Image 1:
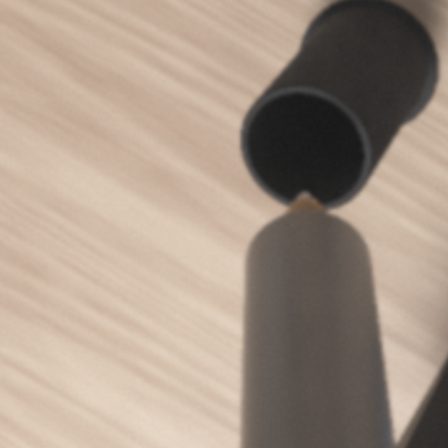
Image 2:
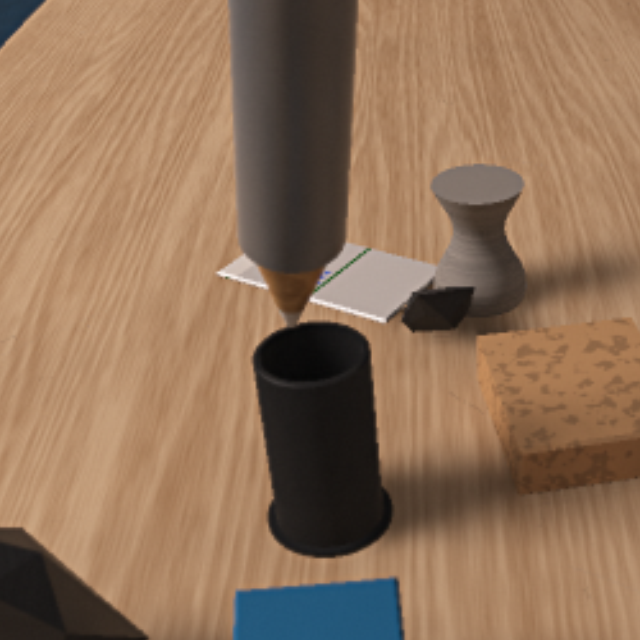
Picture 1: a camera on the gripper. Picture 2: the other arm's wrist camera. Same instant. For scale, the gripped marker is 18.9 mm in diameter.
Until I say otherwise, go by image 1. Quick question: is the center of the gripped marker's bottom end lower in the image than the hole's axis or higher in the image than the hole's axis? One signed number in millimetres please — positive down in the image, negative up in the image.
+4.2

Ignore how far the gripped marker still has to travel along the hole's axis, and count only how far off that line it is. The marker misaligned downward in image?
Yes

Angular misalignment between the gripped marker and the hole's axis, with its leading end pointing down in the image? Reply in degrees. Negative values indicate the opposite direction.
0

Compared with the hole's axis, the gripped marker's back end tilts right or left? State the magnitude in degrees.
right, 18°

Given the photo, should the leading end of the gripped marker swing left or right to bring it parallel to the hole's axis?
right
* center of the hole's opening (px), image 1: (305, 149)
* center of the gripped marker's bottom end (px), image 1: (304, 197)
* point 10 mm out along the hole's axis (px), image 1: (287, 173)
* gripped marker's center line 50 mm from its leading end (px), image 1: (313, 364)
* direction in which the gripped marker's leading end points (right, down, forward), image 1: [0.00, -0.33, 0.94]
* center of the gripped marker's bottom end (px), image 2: (291, 323)
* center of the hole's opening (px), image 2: (311, 351)
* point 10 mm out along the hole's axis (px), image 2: (305, 308)
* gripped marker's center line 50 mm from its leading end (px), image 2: (292, 113)
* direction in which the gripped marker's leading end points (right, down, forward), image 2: [0.00, 0.61, 0.79]
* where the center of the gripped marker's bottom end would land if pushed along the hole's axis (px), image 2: (296, 364)
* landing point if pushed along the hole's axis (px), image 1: (320, 174)
